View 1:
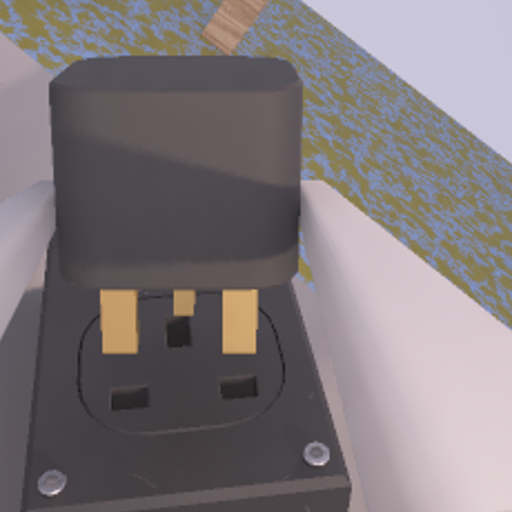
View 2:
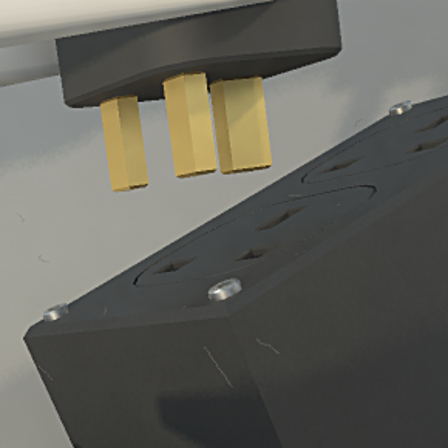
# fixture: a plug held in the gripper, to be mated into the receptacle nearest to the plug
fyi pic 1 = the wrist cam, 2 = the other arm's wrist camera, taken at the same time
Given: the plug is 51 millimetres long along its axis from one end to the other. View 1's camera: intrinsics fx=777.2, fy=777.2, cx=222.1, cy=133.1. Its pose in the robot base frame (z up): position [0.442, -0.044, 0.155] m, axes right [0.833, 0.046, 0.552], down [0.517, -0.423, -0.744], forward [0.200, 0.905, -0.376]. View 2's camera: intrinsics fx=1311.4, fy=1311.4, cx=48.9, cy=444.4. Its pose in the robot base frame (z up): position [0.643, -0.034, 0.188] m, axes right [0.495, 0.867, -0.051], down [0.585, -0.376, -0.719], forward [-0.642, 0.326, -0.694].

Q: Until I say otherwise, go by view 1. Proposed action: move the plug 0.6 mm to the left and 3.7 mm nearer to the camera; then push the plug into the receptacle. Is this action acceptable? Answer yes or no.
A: No. That move goes the wrong way. Tilt the plug's rear end 17° nearer to the camera, pivoting on its tip. Turn it 7° anticlockwise, as seen from its rear end. Shift the plug 0.6 mm to the left and 3.7 mm further from the camera. Then guide it straight in.

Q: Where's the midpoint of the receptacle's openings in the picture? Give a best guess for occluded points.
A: (180,356)

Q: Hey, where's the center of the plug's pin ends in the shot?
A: (182,325)

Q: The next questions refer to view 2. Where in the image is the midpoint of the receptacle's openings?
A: (250,236)

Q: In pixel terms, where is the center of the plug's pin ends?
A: (210,176)

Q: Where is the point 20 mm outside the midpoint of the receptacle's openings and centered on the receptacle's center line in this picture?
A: (207,128)

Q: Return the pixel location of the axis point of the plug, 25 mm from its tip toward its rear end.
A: (190,26)

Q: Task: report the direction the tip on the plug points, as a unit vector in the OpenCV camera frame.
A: [0.15, 0.98, 0.15]

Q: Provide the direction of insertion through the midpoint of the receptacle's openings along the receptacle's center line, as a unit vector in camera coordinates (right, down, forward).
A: [0.41, 0.87, 0.27]

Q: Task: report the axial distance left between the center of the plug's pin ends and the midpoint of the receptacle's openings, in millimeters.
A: 12.7 mm

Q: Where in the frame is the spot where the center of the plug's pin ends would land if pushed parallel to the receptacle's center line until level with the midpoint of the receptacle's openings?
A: (237,244)

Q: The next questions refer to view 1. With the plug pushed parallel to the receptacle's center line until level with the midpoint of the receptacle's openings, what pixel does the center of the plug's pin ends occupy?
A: (184,369)
